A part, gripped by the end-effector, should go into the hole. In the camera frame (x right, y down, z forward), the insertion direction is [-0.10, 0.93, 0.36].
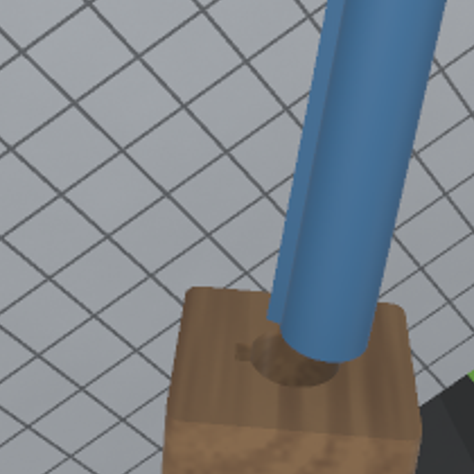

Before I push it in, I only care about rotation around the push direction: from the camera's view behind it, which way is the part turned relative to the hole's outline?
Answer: Clockwise
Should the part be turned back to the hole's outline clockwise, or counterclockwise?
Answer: counterclockwise
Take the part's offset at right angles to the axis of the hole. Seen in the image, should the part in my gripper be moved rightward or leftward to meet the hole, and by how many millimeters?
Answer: Leftward, 2.7 mm
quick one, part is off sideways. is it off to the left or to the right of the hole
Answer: to the right
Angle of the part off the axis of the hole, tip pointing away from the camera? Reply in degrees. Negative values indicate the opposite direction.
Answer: -2.2
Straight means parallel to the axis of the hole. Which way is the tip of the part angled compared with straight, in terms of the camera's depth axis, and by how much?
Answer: Toward the camera, 2.2°
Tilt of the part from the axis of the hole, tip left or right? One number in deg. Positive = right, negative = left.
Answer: -3.9
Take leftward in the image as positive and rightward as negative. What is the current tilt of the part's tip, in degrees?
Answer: 3.9°
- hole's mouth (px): [295, 356]
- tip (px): [324, 333]
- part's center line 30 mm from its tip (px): [379, 73]
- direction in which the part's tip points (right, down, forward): [-0.17, 0.93, 0.32]
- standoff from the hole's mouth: 3.9 mm
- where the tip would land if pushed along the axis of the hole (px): [320, 364]
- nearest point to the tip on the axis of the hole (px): [298, 326]
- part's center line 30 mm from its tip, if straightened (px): [358, 74]
